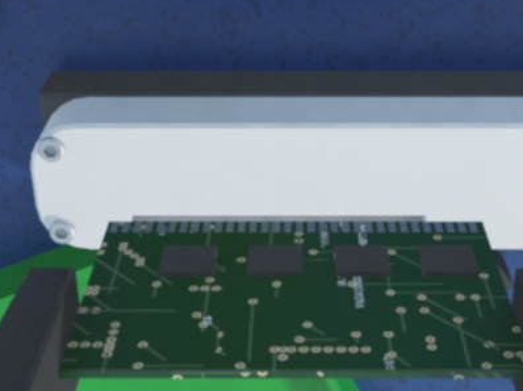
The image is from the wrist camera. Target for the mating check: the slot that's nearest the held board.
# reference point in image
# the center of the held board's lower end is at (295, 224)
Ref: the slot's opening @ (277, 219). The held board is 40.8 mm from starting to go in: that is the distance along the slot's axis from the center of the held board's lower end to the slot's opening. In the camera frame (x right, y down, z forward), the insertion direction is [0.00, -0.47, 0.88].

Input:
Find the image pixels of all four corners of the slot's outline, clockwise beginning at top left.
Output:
(133, 215), (422, 215), (421, 224), (134, 224)
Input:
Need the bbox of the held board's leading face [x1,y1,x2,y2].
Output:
[115, 220, 475, 228]
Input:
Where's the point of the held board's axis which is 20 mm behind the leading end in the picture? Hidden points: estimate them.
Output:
(295, 289)
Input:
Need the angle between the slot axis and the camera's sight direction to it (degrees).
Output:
30
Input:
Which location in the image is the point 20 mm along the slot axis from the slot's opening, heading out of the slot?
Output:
(276, 268)
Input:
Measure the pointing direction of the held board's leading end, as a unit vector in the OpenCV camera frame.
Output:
[0.00, -0.47, 0.88]
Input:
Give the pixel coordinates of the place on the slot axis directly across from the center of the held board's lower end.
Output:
(274, 329)
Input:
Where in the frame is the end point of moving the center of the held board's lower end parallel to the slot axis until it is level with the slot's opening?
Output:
(295, 126)
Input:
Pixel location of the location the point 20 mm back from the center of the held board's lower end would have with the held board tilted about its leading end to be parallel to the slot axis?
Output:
(295, 289)
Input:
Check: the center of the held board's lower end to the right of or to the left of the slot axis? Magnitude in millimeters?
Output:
3.5 mm right
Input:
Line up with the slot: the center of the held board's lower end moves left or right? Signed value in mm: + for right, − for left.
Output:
-3.5
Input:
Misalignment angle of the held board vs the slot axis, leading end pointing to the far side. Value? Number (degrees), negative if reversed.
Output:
0
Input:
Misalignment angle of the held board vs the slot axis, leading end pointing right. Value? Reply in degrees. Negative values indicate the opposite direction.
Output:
0
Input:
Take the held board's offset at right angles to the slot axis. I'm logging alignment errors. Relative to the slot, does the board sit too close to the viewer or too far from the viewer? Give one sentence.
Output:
It sits too close to the viewer.
